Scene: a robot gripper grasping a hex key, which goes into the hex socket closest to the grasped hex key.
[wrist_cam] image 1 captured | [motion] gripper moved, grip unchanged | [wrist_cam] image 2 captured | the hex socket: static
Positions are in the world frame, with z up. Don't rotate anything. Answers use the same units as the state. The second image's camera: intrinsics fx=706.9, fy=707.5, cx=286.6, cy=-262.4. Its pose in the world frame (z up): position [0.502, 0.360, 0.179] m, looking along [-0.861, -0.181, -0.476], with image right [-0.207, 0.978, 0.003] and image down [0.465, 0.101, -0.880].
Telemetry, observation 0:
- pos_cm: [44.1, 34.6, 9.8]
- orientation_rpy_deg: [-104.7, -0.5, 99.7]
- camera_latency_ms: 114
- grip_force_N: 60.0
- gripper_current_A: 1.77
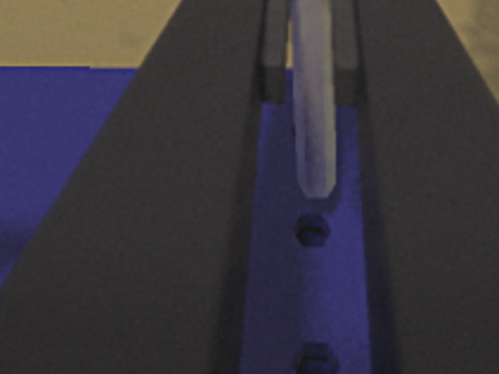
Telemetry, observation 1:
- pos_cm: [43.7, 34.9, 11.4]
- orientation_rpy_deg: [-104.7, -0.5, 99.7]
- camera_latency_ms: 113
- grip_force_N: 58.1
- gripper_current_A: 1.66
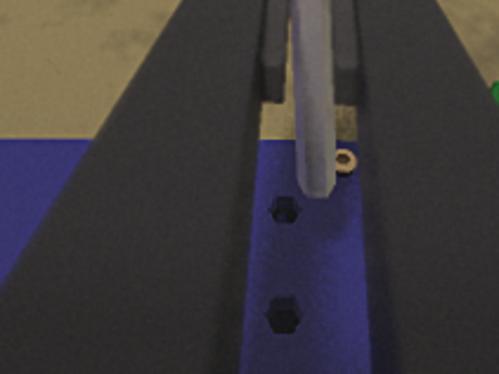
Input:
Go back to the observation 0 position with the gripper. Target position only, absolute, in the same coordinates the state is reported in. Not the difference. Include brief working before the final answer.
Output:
Now at [43.7, 34.9, 11.4]
Move by [0.4, -0.3, -1.6]
x: 43.7 + 0.4 = 44.1
y: 34.9 - 0.3 = 34.6
z: 11.4 - 1.6 = 9.8
=> [44.1, 34.6, 9.8]
